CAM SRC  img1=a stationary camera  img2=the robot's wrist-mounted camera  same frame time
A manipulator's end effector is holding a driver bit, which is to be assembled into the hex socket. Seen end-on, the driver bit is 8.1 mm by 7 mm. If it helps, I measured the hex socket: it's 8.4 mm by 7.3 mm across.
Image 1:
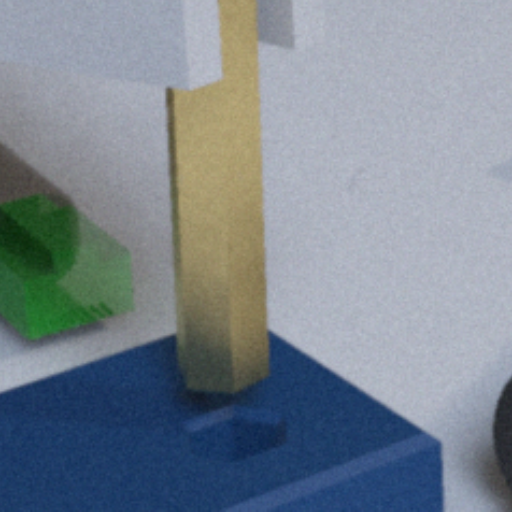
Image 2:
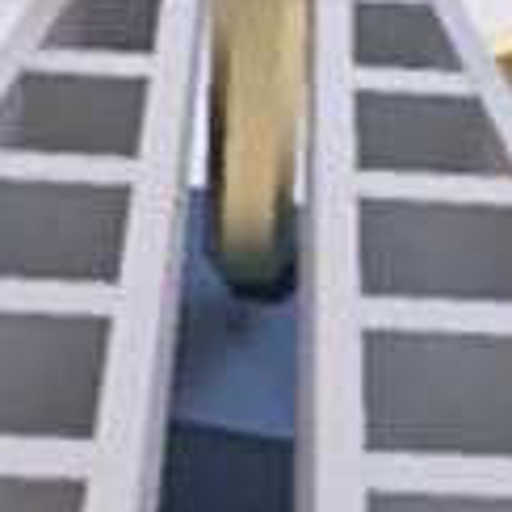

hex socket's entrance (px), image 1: (233, 432)
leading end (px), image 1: (224, 376)
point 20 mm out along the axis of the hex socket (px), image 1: (219, 215)
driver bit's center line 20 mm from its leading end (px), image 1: (215, 159)
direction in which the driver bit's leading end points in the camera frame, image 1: [-0.01, 0.95, 0.32]
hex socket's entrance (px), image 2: (263, 270)
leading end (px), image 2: (246, 258)
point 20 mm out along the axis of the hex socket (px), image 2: (275, 97)
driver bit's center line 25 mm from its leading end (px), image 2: (257, 26)
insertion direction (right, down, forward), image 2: [-0.09, 0.84, 0.53]
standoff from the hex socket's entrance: 3.8 mm
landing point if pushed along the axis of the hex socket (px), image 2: (244, 289)
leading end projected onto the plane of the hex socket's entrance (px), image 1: (226, 415)
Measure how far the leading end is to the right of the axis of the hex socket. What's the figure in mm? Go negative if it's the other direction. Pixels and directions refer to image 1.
-0.5
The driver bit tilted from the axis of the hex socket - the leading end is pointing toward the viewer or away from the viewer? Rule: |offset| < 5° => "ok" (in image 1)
ok
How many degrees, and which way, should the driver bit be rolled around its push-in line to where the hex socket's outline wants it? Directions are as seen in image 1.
10° clockwise.
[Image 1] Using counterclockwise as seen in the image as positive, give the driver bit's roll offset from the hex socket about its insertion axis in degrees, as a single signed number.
10
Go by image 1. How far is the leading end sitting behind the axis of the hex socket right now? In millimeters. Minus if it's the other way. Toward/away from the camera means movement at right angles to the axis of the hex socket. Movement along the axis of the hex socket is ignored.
3.1
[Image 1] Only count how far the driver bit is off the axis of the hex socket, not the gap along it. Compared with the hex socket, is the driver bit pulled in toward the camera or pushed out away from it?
Pushed out
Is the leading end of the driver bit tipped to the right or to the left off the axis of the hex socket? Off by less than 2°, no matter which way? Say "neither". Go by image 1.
neither
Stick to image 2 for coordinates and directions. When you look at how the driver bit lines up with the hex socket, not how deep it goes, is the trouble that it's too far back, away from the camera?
No
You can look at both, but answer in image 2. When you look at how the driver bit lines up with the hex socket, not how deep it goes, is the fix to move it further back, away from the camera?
Yes
